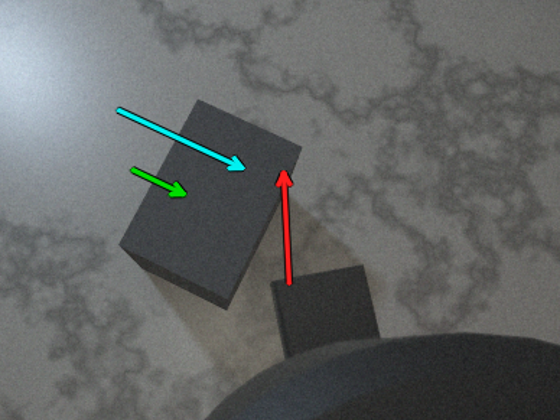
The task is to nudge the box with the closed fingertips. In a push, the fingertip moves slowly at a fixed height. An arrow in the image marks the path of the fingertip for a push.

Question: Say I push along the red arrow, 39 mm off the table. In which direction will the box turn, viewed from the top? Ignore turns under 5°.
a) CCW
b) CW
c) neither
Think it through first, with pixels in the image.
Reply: The push goes from (289, 283) to (283, 173).
In the image, it goes mostly up.
The center of mass is at (213, 214).
The push's line passes right of the center of mass.
Pushing up, right of the center of mass, turns it counterclockwise.
Answer: a
